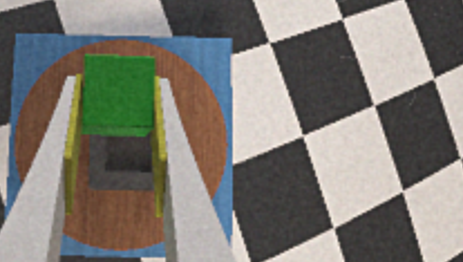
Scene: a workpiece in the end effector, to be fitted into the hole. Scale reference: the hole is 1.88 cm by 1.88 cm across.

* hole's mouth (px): (129, 148)
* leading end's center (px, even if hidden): (114, 104)
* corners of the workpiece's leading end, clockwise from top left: (85, 73), (144, 75), (143, 134), (83, 133)
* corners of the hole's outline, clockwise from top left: (106, 125), (152, 126), (151, 171), (105, 170)
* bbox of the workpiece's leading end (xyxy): [83, 73, 144, 134]
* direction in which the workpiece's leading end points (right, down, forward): [-0.03, 0.24, 0.97]
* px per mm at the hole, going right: 2.4
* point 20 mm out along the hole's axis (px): (130, 142)
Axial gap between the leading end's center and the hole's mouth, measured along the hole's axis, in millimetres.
Can't tell exactly when looking along the axis: about 73 to 101 mm. A look from the side would settle it.
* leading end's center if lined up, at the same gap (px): (135, 117)
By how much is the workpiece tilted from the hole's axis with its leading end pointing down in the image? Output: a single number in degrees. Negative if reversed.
-3
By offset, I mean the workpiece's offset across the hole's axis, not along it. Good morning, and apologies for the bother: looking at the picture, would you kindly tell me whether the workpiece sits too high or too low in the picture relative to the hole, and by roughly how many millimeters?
Too high, by 3.8 mm
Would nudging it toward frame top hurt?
Yes
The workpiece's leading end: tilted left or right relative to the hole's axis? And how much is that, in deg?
left, 3°
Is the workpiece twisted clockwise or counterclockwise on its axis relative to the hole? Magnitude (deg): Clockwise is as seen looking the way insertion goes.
0°
